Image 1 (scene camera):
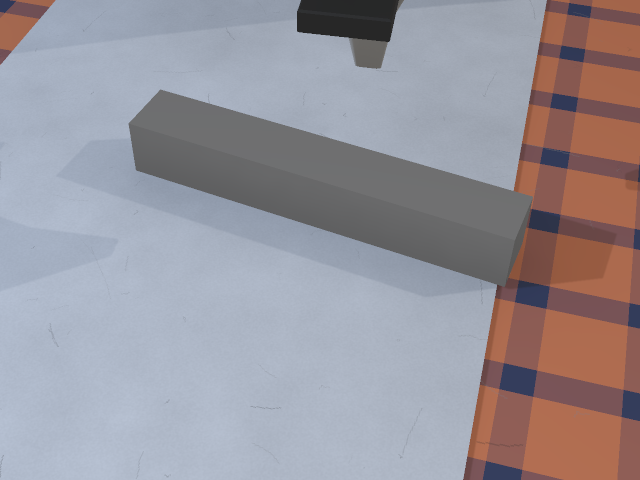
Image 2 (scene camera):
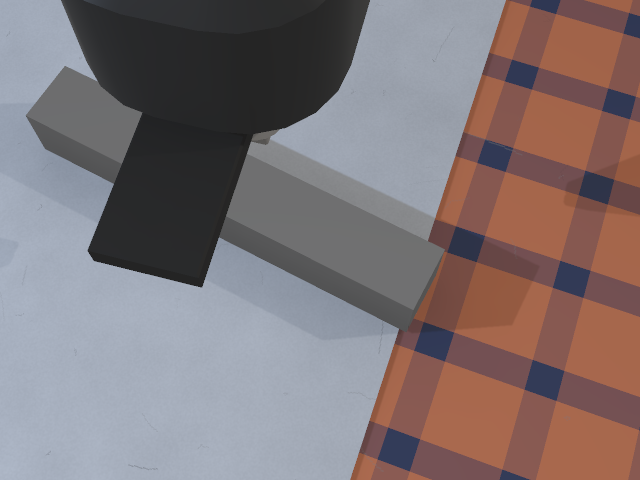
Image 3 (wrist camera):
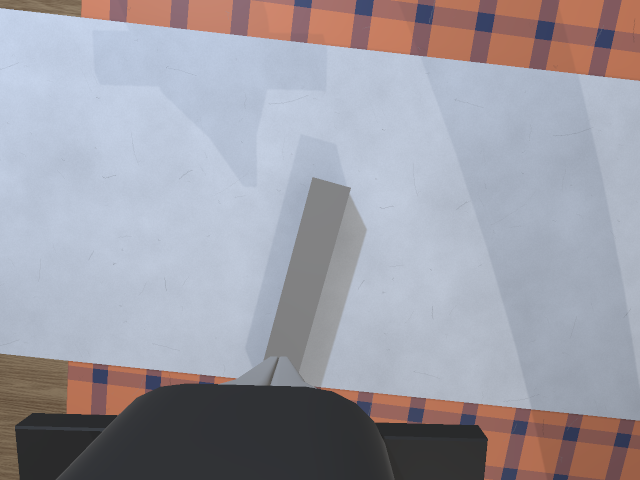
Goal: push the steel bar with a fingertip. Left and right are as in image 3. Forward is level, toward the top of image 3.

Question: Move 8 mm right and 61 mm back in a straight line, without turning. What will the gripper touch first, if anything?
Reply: Nothing
